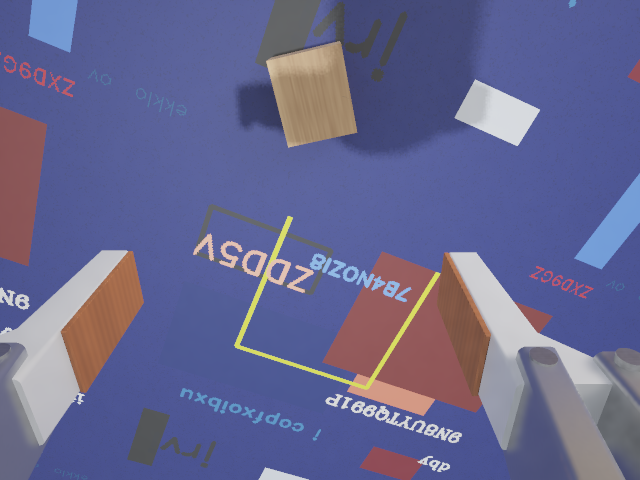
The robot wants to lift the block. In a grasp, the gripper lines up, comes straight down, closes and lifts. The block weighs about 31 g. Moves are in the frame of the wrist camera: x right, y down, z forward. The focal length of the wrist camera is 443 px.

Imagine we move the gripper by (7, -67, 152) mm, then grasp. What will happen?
It slips out as the fingers close.

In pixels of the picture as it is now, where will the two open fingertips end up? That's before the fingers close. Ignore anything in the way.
(250, 147) and (384, 148)

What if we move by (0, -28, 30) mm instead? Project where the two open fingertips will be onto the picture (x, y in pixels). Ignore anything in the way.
(174, 189) and (416, 190)

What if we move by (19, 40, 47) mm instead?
(238, 371) and (455, 373)

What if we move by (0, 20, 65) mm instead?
(201, 311) and (398, 312)

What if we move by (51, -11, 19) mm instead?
(324, 237) and (584, 239)

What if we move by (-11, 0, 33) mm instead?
(146, 269) and (383, 270)

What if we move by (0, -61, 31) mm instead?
(175, 93) and (415, 93)
